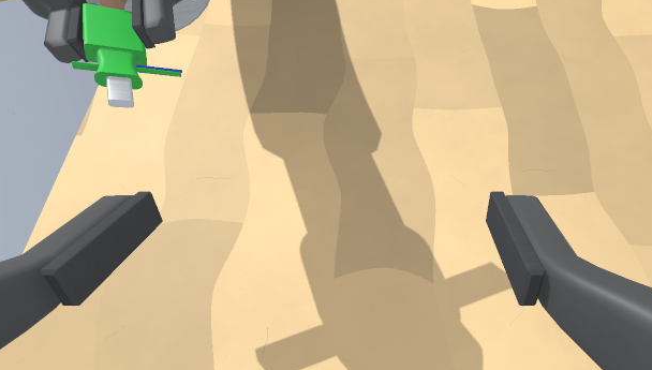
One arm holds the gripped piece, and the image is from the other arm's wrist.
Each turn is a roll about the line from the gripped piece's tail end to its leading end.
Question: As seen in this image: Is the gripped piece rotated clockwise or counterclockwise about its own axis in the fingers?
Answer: Clockwise

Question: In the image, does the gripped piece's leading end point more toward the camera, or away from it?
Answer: Toward

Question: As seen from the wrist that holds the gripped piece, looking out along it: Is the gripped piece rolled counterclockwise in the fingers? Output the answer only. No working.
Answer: Yes
